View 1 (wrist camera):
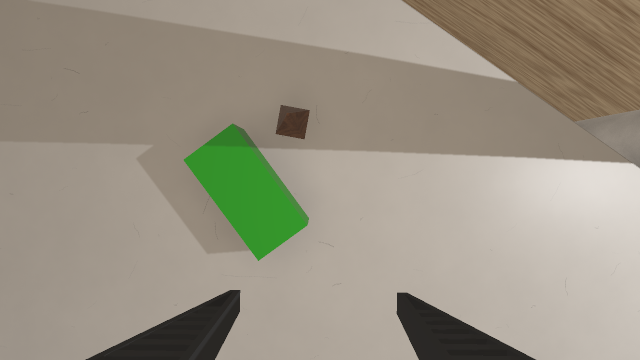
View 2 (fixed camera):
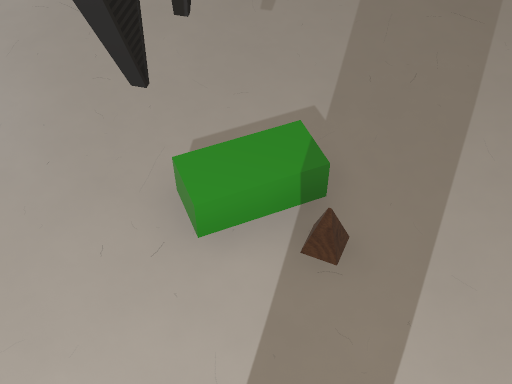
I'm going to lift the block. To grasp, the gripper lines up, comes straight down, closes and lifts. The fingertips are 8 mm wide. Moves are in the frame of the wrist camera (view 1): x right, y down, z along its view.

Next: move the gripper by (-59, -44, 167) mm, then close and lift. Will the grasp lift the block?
No.
